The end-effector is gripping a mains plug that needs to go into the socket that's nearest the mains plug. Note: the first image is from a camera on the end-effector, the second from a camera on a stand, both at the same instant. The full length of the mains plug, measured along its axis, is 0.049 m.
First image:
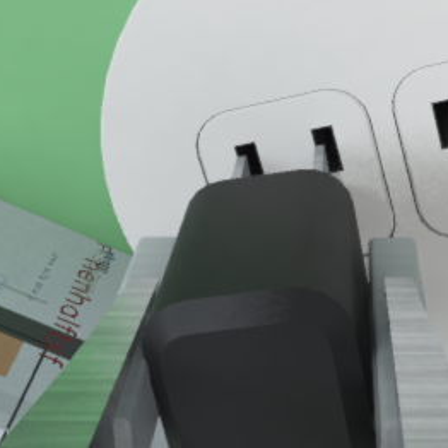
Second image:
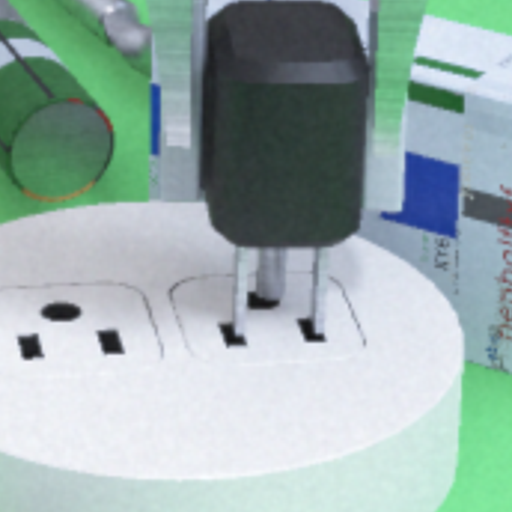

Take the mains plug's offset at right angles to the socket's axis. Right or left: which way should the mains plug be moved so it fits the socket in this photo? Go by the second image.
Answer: left

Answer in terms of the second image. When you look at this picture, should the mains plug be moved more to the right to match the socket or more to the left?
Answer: left

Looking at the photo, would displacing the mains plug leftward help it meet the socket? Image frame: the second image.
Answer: Yes

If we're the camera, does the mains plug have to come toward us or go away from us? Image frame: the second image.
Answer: toward us

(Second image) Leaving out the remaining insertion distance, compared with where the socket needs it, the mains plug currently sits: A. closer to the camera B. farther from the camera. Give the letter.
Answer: B

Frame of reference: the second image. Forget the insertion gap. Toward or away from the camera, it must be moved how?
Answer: Toward the camera

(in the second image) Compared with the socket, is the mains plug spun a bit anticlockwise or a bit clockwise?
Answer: clockwise

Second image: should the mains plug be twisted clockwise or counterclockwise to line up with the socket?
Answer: counterclockwise
